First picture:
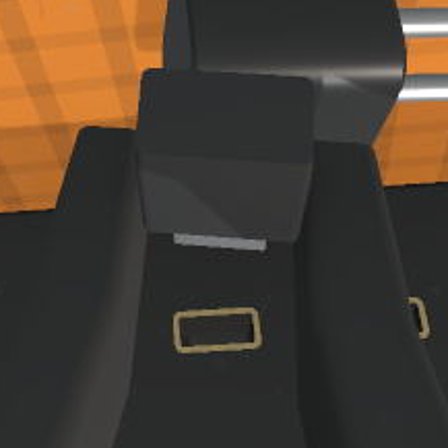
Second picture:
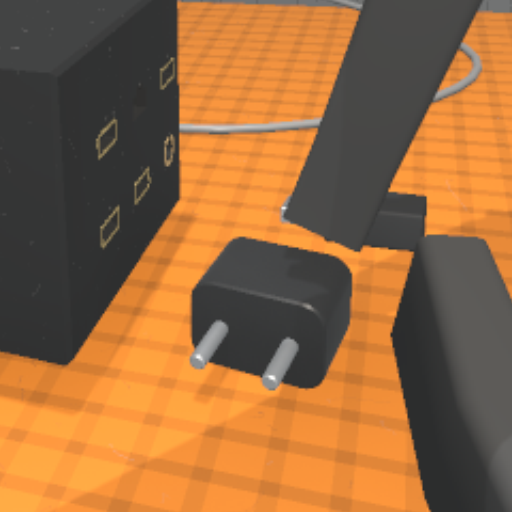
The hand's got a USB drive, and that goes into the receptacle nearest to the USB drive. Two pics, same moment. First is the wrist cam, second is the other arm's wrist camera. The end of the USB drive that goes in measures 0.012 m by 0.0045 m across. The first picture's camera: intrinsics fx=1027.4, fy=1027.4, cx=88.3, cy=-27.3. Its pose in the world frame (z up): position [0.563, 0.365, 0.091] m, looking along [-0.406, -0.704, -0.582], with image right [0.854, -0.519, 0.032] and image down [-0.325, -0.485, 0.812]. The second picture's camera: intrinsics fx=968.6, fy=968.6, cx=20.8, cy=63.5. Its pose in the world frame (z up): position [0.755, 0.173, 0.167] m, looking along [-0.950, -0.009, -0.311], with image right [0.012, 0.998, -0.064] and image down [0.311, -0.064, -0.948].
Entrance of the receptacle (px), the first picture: (216, 329)
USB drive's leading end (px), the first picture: (219, 231)
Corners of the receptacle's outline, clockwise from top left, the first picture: (178, 317), (252, 312), (255, 342), (180, 347)
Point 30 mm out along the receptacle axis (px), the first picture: (217, 267)
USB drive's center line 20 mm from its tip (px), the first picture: (222, 173)
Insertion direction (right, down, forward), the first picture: [0.10, 0.58, 0.81]
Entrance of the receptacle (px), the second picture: (142, 185)
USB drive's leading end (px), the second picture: (284, 208)
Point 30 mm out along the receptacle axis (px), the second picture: (243, 199)
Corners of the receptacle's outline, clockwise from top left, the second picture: (148, 169), (148, 184), (135, 201), (135, 186)
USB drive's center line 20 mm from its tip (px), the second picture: (360, 216)
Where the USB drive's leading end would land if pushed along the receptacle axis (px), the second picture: (141, 188)
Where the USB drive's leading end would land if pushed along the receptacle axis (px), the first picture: (218, 324)

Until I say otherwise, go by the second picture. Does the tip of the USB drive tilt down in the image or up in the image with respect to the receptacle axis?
Down

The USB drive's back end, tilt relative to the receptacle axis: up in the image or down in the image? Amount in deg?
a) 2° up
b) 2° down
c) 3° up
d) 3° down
a

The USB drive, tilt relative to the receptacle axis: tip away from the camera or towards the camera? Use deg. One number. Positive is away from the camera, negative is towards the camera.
+1

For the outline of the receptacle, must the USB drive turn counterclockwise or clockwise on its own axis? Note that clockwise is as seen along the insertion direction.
Counterclockwise

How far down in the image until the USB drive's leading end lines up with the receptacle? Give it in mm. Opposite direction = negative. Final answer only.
-0.9
